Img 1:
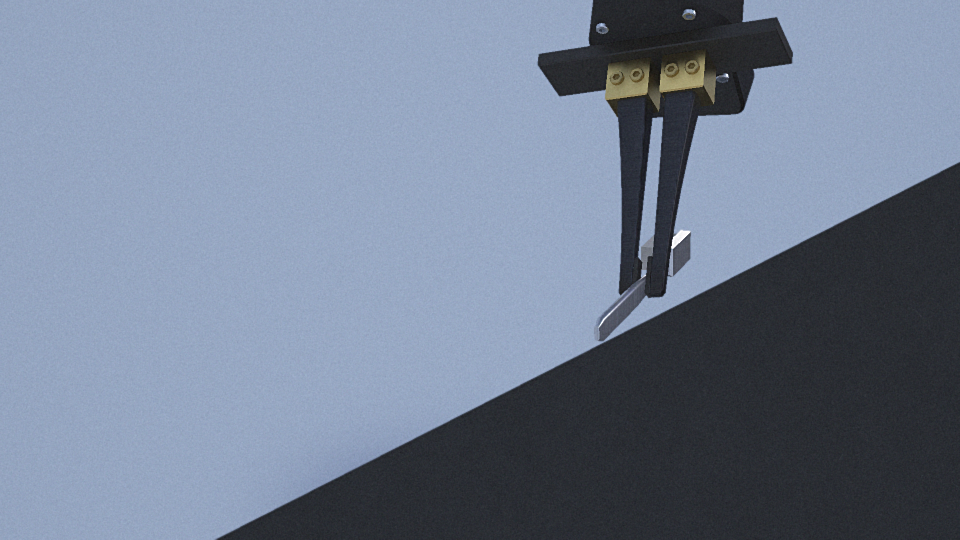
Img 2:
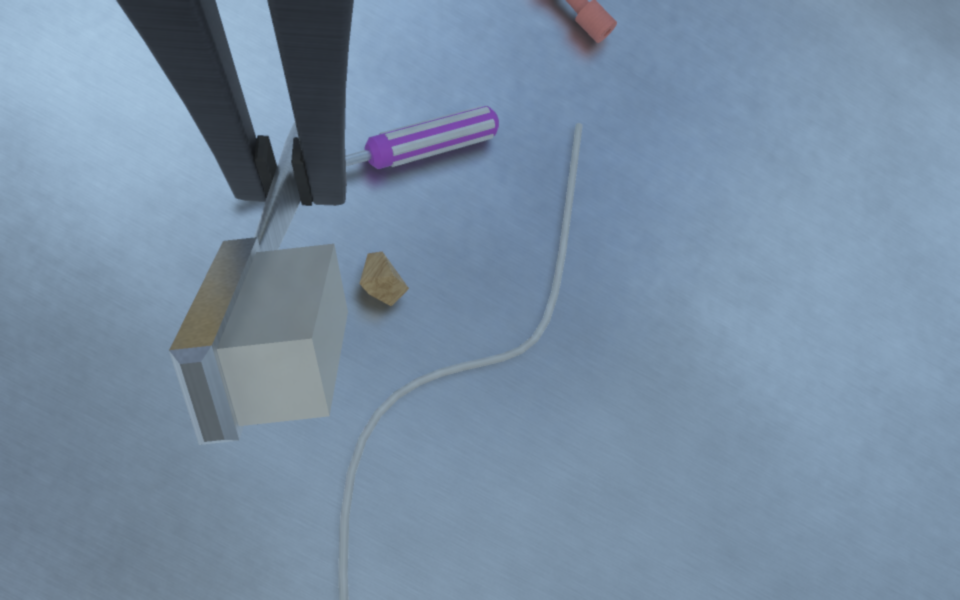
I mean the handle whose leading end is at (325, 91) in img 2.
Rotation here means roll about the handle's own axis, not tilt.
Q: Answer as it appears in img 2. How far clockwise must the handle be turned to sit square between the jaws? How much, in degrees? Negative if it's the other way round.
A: 10
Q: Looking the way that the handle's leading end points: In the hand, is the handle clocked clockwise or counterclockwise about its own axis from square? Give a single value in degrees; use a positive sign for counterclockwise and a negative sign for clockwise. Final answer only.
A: 10
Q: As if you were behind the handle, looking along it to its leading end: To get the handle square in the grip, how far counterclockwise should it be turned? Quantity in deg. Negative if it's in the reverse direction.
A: -10
